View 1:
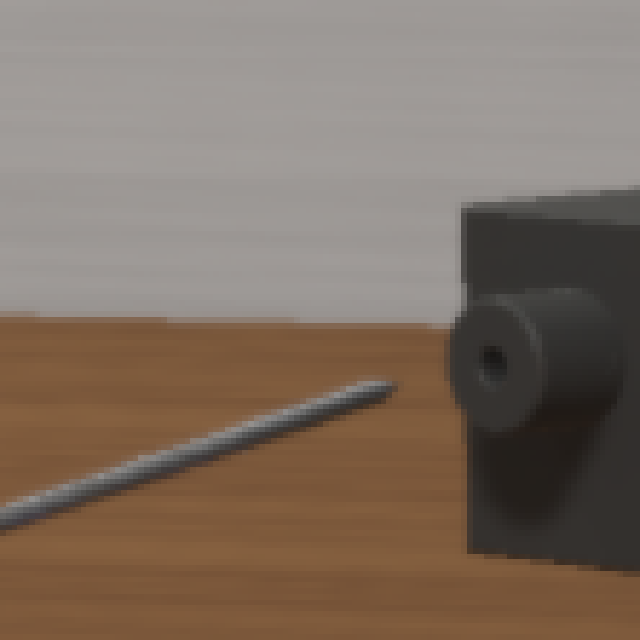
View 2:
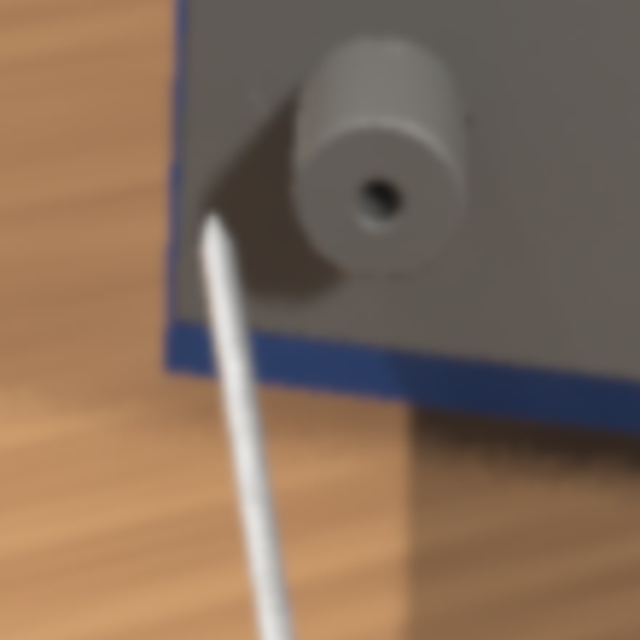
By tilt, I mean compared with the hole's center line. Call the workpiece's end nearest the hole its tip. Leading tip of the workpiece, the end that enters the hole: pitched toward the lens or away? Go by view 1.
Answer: Away
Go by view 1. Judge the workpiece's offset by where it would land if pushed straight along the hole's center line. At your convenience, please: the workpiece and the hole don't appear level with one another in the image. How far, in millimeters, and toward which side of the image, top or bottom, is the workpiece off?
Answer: Toward the bottom, 1 mm
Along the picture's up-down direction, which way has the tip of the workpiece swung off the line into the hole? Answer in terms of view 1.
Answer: Upward
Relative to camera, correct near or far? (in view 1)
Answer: Near
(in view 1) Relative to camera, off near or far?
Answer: Far
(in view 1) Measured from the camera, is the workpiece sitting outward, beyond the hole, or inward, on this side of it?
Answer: Outward
